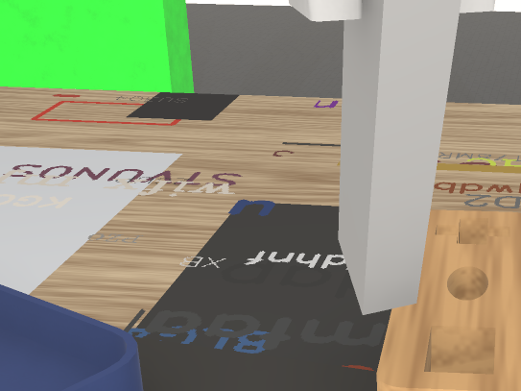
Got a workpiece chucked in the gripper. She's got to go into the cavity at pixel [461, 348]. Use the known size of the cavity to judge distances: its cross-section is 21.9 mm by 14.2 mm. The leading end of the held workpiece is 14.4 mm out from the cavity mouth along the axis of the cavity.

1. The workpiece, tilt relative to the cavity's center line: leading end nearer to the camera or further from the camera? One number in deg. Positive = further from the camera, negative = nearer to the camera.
34.3
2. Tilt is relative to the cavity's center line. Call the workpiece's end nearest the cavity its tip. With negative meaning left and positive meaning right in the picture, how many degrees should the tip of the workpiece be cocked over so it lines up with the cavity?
4.5°
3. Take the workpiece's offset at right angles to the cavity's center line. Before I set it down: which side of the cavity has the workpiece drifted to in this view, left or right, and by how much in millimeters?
Left, 18 millimeters
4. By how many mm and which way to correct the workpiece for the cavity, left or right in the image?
18 mm right
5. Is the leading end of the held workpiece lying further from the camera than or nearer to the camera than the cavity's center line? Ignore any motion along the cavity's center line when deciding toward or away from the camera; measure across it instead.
Further
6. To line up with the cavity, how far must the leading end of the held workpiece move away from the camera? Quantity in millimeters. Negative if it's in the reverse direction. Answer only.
-7
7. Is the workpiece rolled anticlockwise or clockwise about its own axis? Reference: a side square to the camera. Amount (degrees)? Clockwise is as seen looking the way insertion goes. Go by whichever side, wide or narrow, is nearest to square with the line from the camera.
Anticlockwise, 20.0°
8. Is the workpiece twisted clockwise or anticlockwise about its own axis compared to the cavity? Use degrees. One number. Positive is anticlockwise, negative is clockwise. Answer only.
22.8
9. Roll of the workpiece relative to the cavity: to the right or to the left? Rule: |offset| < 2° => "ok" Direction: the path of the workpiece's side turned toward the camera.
Right
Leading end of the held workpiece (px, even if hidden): (376, 272)
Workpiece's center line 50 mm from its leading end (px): (390, 114)
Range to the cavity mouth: 23.7 cm
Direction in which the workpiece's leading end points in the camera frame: [-0.08, 0.47, 0.88]
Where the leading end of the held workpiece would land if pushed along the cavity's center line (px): (377, 333)
